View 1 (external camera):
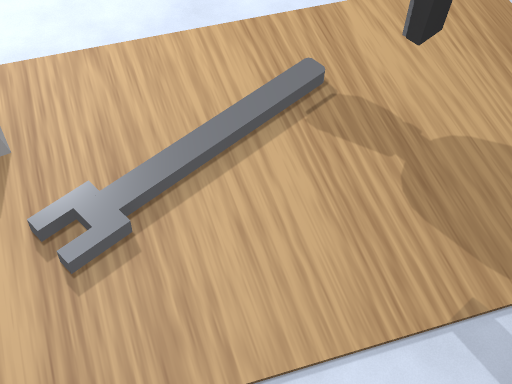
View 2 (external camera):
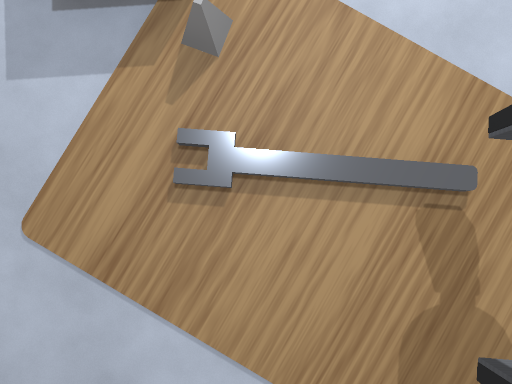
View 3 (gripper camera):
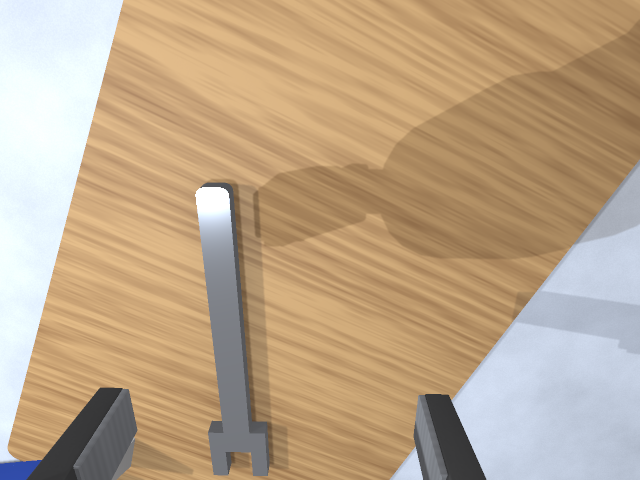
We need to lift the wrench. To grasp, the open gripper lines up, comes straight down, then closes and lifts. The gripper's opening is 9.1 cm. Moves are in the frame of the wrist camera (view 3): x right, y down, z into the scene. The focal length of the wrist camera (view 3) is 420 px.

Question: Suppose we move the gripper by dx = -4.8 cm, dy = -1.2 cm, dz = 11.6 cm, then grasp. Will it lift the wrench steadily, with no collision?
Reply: Yes.

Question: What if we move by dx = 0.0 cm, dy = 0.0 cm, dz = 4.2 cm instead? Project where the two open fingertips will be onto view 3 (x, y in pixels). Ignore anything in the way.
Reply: [178, 369] and [392, 373]

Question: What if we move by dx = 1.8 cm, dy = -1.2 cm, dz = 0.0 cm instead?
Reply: [190, 371] and [473, 377]

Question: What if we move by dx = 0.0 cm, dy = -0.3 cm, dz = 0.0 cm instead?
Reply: [133, 399] and [415, 404]

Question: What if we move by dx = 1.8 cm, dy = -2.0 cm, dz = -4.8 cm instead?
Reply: [119, 407] and [555, 416]
